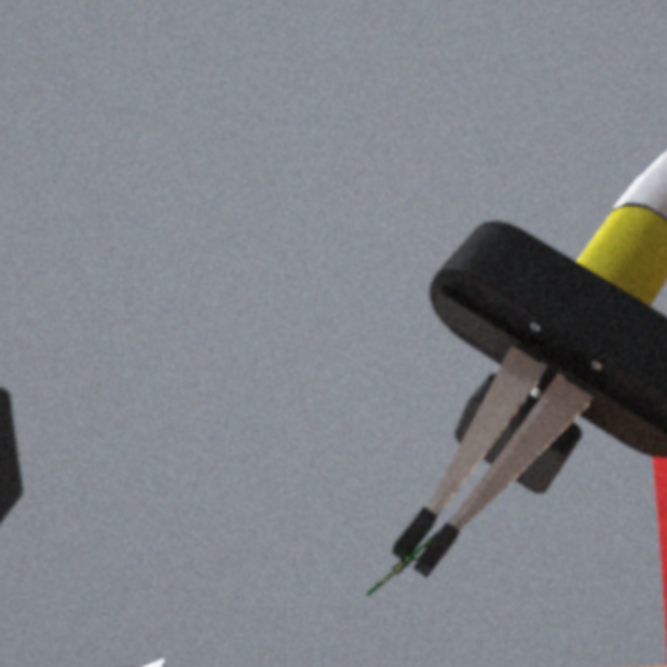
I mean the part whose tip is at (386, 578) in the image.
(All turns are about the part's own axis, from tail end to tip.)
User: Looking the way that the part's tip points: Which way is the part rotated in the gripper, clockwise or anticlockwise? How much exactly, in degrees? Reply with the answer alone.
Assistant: 13 degrees anticlockwise
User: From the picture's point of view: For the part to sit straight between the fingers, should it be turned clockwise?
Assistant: No
